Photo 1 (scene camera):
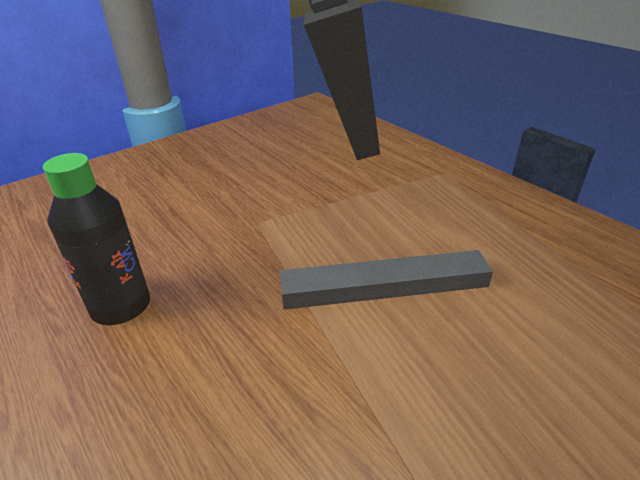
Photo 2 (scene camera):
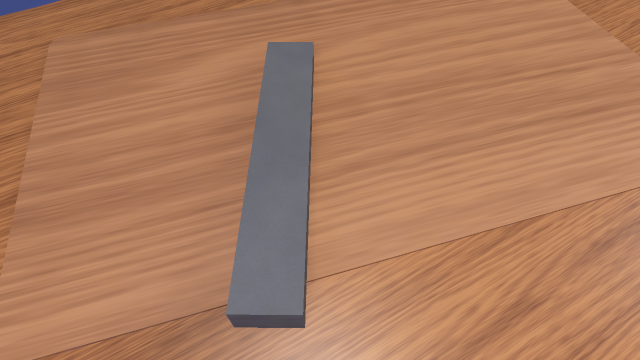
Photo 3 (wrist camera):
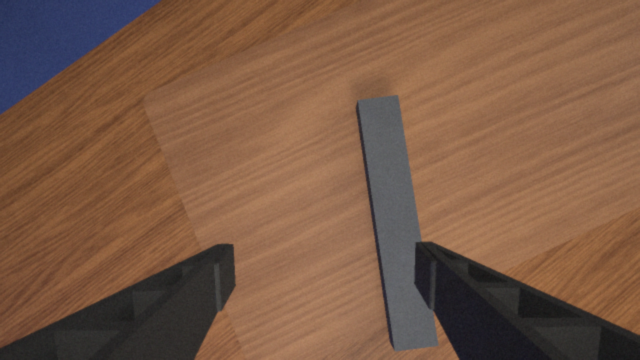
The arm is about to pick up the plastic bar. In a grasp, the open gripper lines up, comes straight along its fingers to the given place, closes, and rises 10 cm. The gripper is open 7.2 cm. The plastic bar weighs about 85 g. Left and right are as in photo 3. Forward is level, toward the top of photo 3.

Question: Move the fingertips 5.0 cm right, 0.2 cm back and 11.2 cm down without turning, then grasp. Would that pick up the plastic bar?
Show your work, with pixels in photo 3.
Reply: Open fingertips: (343, 246) and (442, 245)
Their height above the table: 0.8 cm
Way in: clear.
The fingers overlap it by 1.2 cm from their tips.
Width at the pads: 3.1 cm
Once gripped, the pads press on it head-on.
Weight: about 85 g
Center of mass: (393, 217)
The pads can hold that.
Answer: Yes

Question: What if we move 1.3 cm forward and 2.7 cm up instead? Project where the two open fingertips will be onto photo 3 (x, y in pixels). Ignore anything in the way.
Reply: (214, 236) and (435, 234)

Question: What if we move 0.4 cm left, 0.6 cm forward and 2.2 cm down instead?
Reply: (239, 245) and (393, 243)
